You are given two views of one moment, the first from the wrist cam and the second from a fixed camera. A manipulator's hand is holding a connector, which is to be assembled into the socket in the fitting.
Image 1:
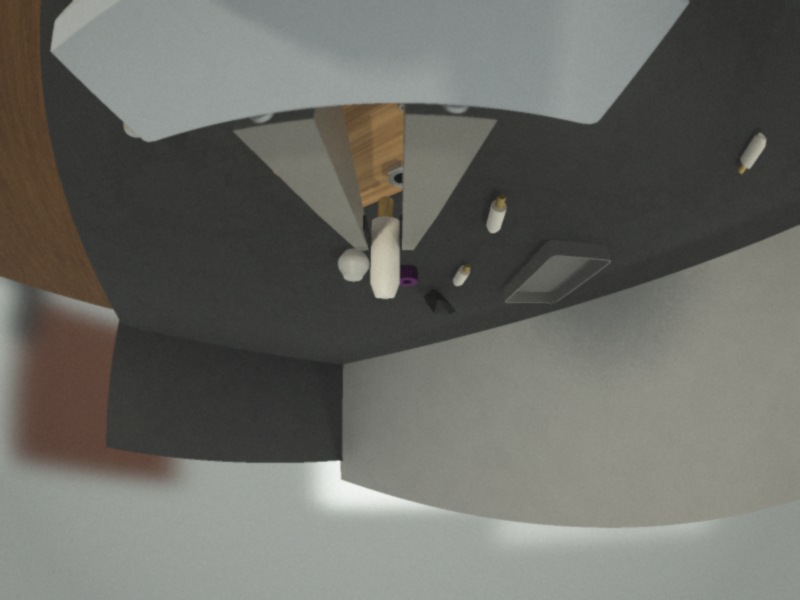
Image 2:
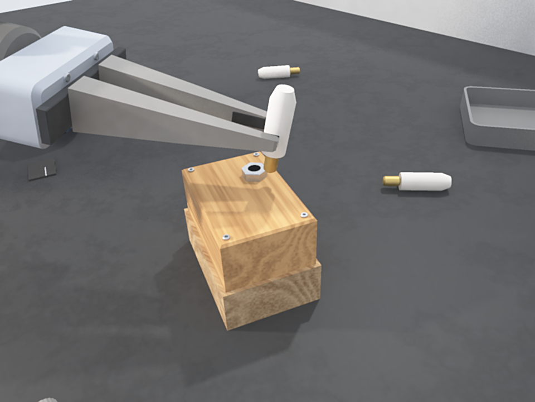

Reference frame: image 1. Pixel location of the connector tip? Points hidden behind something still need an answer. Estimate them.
(386, 199)
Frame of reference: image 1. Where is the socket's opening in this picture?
(401, 178)
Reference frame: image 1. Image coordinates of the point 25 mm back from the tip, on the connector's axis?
(385, 241)
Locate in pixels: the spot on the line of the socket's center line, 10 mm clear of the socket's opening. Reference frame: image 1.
(402, 192)
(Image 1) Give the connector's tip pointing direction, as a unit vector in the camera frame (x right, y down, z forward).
[0.00, -0.99, 0.16]
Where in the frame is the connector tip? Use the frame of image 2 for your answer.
(269, 170)
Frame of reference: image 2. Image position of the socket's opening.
(254, 168)
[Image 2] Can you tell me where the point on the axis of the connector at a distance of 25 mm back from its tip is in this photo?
(276, 135)
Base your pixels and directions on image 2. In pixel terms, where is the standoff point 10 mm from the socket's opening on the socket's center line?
(253, 154)
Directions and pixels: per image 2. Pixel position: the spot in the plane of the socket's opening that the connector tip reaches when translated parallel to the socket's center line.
(269, 176)
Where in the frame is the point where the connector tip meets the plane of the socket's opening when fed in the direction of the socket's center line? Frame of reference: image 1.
(386, 192)
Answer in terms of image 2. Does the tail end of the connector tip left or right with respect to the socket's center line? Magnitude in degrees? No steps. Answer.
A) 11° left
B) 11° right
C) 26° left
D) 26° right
B
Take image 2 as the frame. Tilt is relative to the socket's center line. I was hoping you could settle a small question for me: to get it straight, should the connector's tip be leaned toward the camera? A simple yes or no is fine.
Yes
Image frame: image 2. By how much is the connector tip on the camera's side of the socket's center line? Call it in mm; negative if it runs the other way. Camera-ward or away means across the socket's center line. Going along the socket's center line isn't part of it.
+11
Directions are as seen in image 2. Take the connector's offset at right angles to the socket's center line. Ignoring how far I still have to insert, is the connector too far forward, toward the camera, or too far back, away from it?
It's too far forward.
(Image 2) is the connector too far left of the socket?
no
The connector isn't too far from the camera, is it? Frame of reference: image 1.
Yes, it is.
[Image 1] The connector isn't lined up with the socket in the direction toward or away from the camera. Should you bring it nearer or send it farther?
Nearer
